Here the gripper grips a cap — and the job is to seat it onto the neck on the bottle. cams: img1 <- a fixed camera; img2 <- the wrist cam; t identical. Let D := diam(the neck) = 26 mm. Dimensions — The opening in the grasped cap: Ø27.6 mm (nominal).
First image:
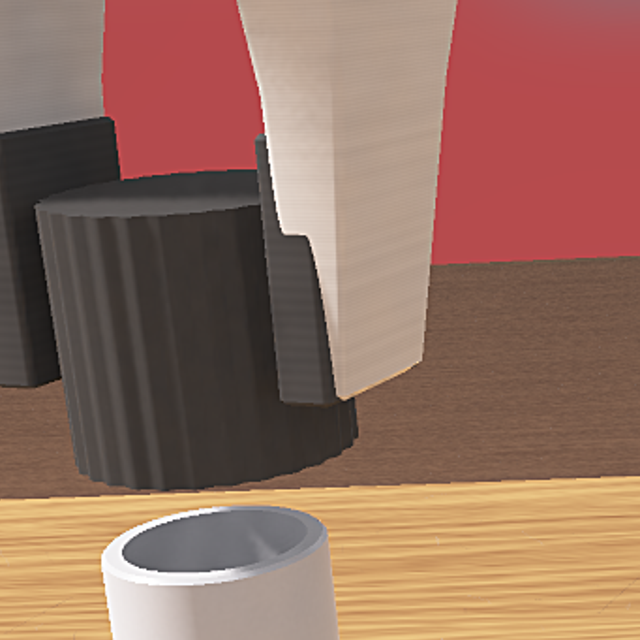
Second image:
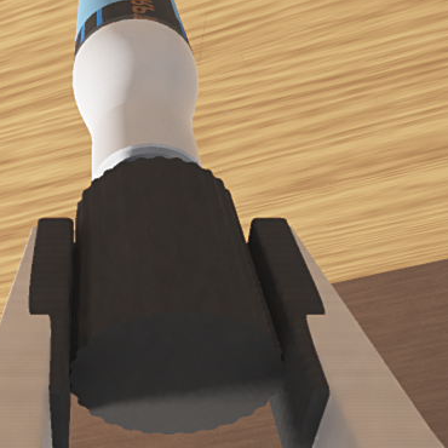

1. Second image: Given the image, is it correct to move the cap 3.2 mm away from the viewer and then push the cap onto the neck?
Yes. It's already straight, so go ahead.
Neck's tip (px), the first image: (215, 540)
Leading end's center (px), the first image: (219, 446)
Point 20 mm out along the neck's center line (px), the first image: (193, 373)
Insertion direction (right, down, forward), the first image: [0.05, 0.95, 0.32]
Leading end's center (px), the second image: (154, 216)
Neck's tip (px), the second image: (148, 189)
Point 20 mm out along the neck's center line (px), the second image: (159, 270)
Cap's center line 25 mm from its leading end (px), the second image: (171, 346)
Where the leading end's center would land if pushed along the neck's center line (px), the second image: (149, 178)
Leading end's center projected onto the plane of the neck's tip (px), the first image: (230, 531)
